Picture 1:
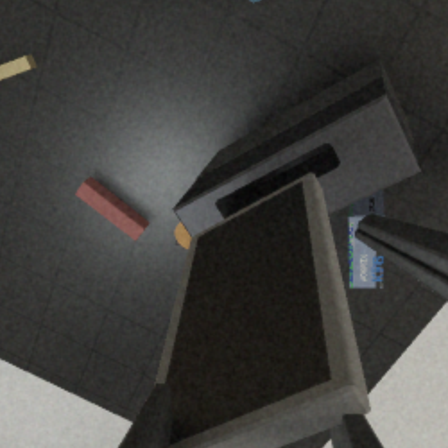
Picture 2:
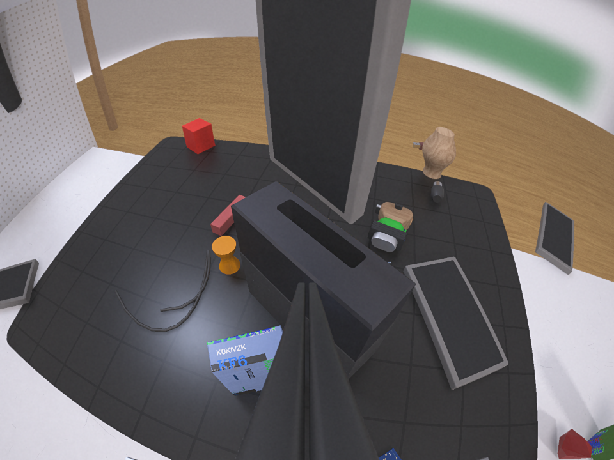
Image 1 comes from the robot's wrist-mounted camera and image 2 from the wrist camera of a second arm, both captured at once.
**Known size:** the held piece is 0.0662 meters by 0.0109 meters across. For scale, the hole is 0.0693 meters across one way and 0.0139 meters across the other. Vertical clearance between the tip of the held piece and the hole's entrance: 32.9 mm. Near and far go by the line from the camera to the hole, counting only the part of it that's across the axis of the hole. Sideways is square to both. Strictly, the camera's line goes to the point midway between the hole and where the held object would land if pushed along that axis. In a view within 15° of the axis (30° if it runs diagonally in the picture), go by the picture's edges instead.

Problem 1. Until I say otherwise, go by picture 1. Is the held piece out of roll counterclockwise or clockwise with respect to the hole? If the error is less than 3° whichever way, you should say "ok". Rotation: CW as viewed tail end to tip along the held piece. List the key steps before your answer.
Across its tip, its midline runs from (197, 244) to (316, 181)
Matched to the hole, that would run from (198, 245) to (315, 181)
So it's rolled about 0°
=> ok

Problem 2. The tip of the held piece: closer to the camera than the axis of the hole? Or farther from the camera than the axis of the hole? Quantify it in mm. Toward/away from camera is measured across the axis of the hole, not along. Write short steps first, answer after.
Picture 1: tip at (254, 214), hole at (275, 184)
Picture 2: tip at (313, 184), hole at (318, 230)
Let g be the gap along the axis, d the offset away from picture 1's camera, and s the offset to the right in picture 1
s ≈ -3.3 mm
In picture 1 it looks 16.4 mm out along the axis: 0.36 g + 0.93 d + 0.02 s = 16.4
In picture 2 it looks 25.2 mm out along the axis: 0.69 g + 0.06 d - 0.73 s = 25.2
Solving: g = 32.6 mm, d = 5.1 mm
=> Farther, 5.1 mm

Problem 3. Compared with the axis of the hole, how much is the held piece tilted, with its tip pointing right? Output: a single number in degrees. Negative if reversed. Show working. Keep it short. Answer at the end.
Tip at (254, 214)
50 mm back along its center line: (252, 270)
If it were straight, that would be at (232, 263)
The difference has a component of 21.0 px right
At about 2.57 px/mm, that's 21.0 / 2.57 = 8.2 mm
Its tail end leans asin(8.2 / 50) = 9° that way, so its tip points left
=> -9

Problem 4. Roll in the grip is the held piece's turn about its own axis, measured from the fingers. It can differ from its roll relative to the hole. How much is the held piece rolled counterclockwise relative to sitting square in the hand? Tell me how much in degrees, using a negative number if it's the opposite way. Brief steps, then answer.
Across its tip, its midline runs from (197, 244) to (316, 181)
Square in the fingers, that would run from (186, 213) to (323, 215)
So it's rolled about 31° counterclockwise
=> 31

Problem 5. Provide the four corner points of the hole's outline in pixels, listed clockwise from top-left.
(213, 201), (329, 140), (342, 165), (226, 223)

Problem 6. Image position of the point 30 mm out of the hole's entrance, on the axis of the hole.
(266, 205)

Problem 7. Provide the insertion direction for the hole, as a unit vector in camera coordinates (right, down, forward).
[0.18, -0.50, 0.85]

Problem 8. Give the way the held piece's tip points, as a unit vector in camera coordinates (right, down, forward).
[0.02, -0.55, 0.84]

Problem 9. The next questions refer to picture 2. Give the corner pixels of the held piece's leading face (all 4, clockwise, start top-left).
(271, 159), (282, 153), (362, 214), (350, 223)

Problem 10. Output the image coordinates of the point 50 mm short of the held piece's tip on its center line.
(316, 108)

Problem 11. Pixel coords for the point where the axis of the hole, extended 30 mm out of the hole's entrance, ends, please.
(321, 193)

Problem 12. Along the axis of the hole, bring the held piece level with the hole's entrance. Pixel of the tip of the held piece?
(311, 225)

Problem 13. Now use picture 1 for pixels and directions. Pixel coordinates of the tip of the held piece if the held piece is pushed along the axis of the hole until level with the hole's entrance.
(265, 190)

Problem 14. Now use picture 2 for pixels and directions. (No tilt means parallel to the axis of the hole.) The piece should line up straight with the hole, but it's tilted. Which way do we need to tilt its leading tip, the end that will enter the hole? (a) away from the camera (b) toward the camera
b

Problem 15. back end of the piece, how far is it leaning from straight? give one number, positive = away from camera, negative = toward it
-9°
